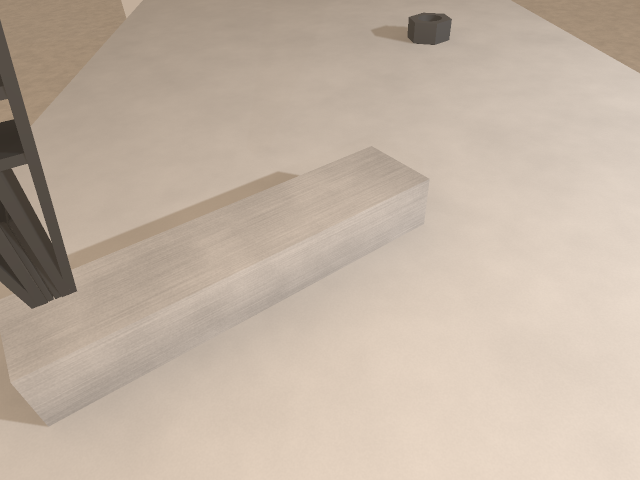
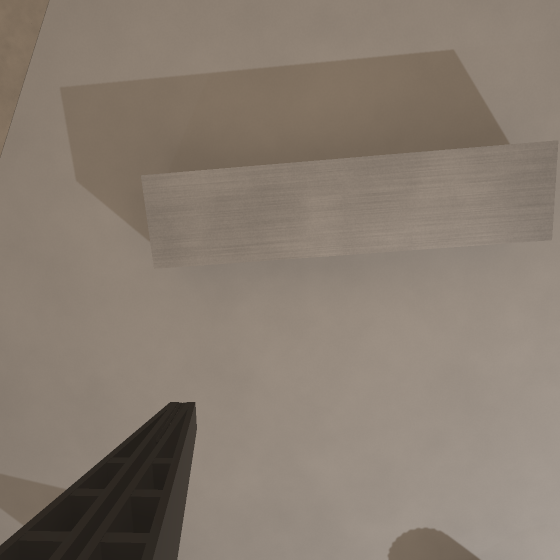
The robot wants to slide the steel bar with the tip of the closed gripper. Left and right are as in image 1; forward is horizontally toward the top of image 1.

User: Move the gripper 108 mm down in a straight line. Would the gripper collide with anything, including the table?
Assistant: Yes
